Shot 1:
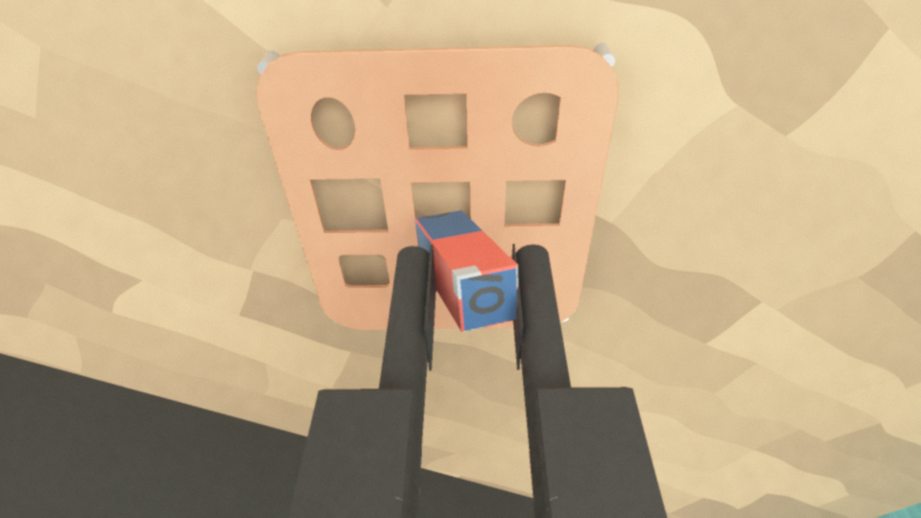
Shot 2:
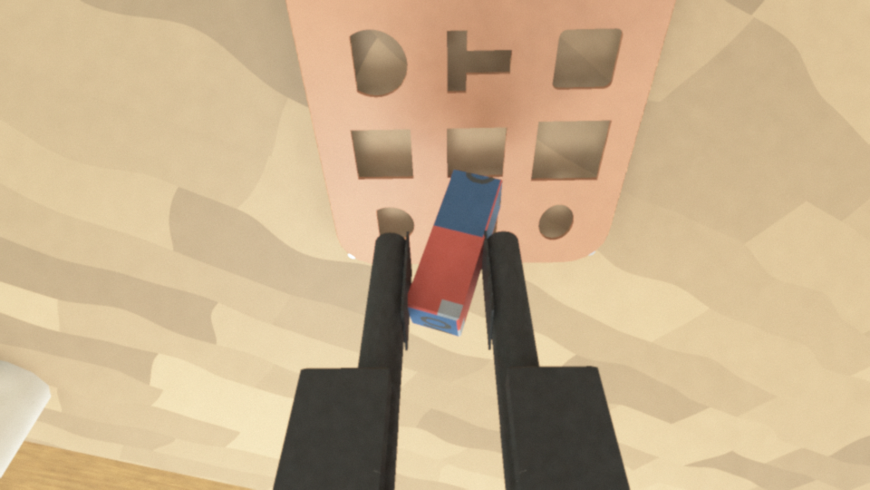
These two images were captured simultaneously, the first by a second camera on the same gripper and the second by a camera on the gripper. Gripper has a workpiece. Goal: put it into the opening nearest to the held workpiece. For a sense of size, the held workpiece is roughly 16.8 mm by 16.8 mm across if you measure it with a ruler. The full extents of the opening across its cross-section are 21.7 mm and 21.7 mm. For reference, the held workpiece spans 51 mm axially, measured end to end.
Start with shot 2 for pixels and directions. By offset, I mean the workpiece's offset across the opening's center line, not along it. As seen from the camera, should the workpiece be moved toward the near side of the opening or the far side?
near

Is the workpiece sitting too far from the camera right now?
Yes

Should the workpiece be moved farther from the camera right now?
No

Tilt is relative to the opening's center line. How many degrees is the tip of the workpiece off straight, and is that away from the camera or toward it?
18°, toward the camera

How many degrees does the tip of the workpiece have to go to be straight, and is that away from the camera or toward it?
18°, away from the camera

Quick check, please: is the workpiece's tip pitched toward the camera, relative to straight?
Yes

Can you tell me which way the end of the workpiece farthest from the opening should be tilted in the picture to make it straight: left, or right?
Right
